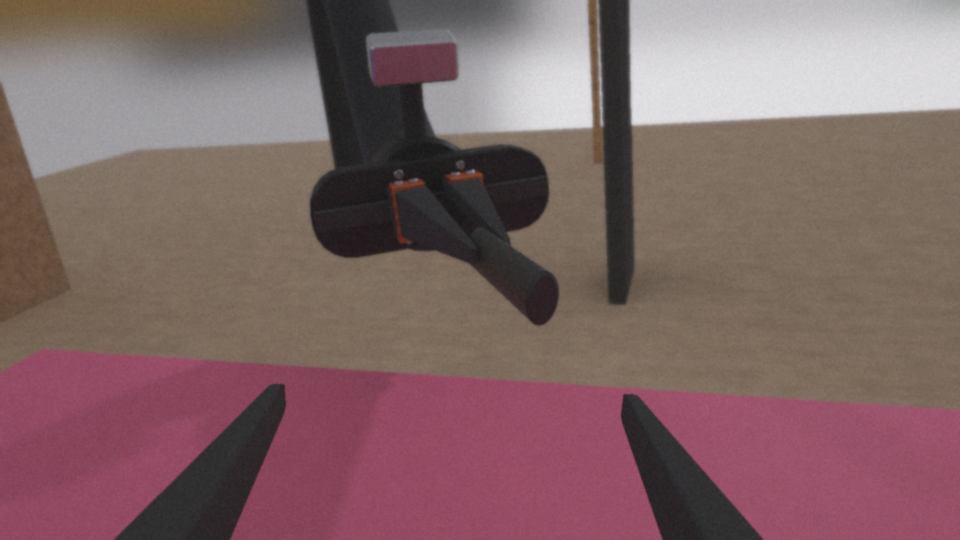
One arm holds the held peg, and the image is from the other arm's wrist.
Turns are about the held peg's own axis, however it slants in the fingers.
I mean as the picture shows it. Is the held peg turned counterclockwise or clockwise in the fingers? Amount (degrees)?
14° clockwise
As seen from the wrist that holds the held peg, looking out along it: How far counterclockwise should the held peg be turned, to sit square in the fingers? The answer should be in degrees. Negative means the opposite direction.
-14
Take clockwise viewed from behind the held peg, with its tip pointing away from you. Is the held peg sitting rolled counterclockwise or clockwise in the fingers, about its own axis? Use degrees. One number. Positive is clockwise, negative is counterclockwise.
-14
